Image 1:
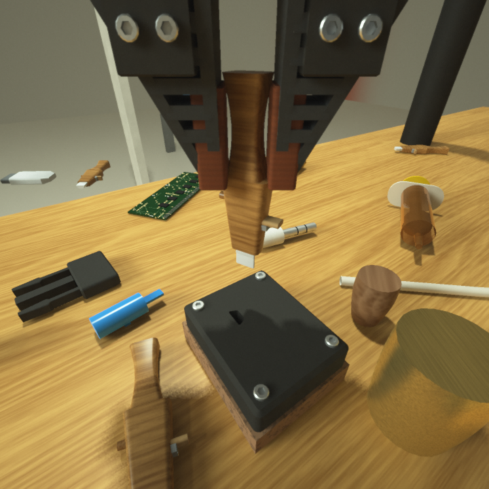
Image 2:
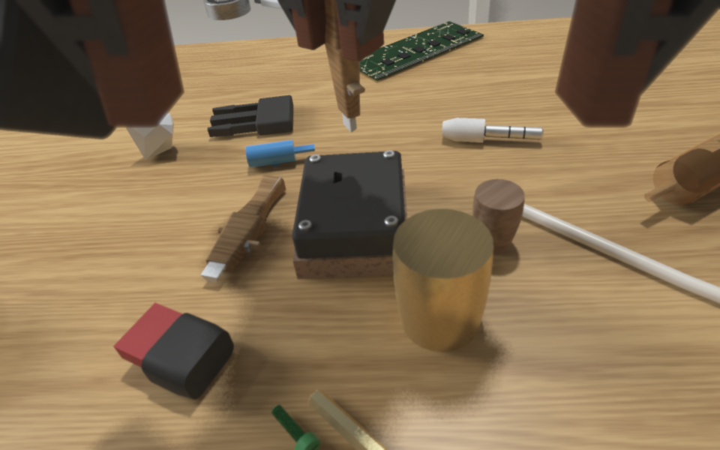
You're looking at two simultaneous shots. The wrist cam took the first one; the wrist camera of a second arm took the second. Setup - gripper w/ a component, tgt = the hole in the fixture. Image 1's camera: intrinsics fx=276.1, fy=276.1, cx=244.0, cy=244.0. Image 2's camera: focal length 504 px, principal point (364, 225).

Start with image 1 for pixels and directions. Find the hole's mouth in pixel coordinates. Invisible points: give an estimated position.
(237, 316)
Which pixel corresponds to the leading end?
(246, 263)
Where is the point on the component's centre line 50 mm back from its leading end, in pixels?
(247, 131)
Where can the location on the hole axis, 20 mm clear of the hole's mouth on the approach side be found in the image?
(236, 281)
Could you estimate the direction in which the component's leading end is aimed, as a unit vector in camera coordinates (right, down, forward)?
[0.00, 0.81, 0.58]
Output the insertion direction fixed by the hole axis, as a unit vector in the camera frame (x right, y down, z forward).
[0.00, 0.81, 0.58]
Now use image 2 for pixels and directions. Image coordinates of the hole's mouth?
(337, 177)
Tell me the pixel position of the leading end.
(350, 127)
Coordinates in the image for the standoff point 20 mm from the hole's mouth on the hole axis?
(332, 138)
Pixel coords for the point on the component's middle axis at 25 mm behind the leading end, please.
(344, 70)
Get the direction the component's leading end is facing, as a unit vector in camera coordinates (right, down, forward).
[0.08, 0.73, 0.68]
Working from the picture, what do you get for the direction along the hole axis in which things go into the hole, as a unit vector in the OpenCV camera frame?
[0.08, 0.73, 0.68]
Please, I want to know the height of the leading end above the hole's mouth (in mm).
22.2 mm
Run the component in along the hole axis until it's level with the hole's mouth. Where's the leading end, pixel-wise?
(355, 170)
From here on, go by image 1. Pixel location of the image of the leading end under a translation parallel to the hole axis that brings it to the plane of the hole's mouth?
(246, 302)
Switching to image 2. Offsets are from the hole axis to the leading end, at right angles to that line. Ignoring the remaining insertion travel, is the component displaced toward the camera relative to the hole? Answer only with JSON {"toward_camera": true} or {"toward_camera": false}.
{"toward_camera": false}
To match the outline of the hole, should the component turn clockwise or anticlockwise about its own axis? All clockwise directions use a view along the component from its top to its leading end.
Clockwise
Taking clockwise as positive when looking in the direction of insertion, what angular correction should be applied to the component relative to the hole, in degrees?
26°
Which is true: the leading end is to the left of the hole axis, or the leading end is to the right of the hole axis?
Right
